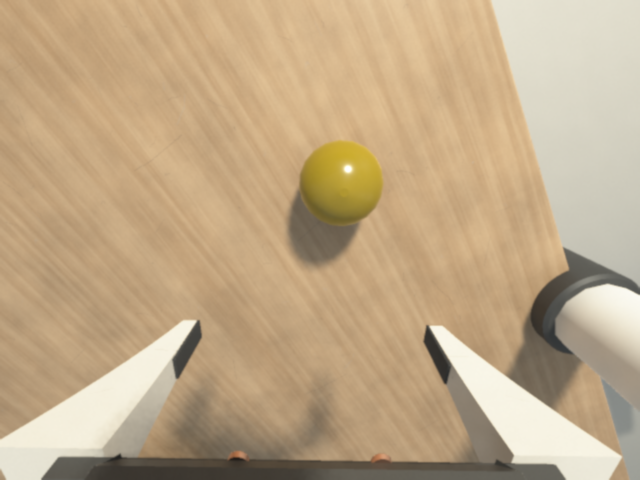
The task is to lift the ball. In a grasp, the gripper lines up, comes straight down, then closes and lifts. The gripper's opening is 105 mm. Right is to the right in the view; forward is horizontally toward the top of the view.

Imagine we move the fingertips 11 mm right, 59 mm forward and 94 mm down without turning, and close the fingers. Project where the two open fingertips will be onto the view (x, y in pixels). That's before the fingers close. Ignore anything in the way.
(255, 172) and (405, 176)

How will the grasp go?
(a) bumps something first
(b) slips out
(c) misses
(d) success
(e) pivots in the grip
d

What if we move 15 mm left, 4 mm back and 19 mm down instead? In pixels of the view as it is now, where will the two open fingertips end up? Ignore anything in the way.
(187, 311) and (383, 316)

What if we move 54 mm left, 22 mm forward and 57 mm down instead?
(143, 241) and (312, 245)

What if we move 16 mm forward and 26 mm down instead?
(215, 272) and (411, 277)

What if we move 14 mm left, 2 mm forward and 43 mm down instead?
(203, 280) and (377, 284)
